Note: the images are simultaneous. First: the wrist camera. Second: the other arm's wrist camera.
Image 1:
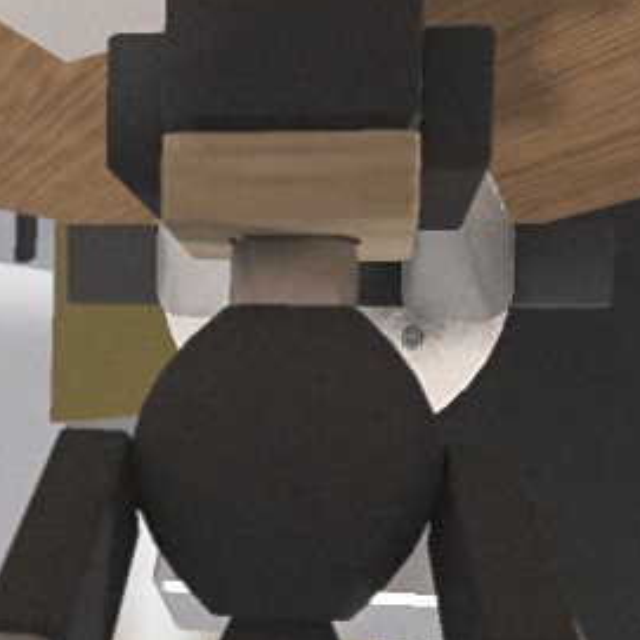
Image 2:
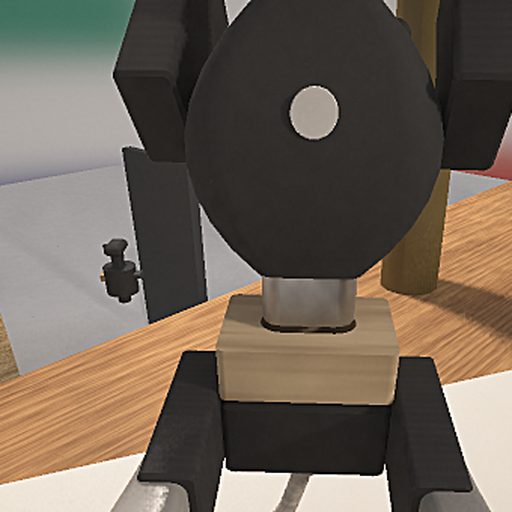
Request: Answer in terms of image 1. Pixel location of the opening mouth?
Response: (294, 241)
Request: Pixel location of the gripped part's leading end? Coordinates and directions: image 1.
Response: (294, 247)
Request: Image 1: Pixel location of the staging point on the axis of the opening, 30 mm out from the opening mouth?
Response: (287, 520)
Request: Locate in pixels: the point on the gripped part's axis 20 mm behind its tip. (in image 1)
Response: (288, 432)
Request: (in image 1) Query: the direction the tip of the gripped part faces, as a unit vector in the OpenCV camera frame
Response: [0.03, -1.00, 0.08]
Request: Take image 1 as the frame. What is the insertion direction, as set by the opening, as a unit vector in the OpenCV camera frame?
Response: [0.02, -1.00, -0.04]
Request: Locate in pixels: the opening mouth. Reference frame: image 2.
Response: (308, 321)
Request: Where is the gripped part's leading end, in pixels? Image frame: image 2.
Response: (308, 318)
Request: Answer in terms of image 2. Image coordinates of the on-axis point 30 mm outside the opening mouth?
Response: (314, 97)
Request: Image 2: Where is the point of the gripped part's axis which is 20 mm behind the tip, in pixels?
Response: (312, 176)
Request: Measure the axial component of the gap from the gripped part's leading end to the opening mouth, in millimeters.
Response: 0.6 mm
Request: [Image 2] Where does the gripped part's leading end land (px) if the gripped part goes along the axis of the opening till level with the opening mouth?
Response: (308, 322)
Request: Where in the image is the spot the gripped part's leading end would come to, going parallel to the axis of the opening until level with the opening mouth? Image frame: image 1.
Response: (294, 242)
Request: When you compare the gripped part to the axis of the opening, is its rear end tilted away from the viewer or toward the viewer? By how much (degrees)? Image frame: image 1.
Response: Toward, 7 deg
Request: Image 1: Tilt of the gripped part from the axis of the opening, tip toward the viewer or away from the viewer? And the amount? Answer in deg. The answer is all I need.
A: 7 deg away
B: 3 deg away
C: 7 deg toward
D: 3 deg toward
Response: A
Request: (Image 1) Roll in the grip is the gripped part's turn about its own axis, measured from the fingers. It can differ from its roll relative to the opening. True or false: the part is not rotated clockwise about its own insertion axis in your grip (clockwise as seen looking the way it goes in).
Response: True
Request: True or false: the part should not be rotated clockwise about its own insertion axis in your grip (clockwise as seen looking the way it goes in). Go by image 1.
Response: False
